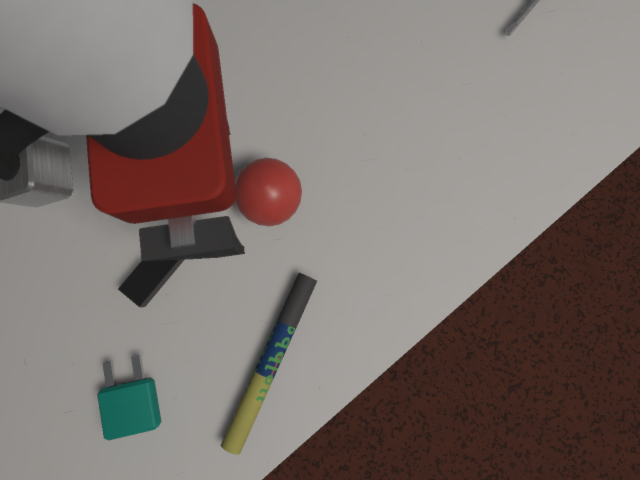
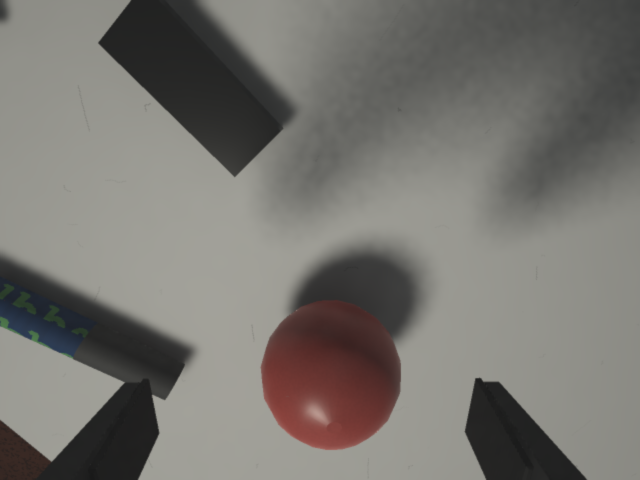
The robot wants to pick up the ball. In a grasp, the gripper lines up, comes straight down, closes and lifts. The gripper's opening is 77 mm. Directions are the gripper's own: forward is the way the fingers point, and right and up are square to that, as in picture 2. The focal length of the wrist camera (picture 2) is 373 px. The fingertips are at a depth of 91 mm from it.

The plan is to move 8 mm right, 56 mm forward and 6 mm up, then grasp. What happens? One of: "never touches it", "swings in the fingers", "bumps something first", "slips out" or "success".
slips out

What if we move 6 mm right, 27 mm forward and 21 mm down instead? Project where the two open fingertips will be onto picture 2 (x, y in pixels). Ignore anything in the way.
(215, 391) and (446, 390)

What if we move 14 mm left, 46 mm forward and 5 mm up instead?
(164, 295) and (381, 295)

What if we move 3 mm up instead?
(153, 395) and (471, 394)
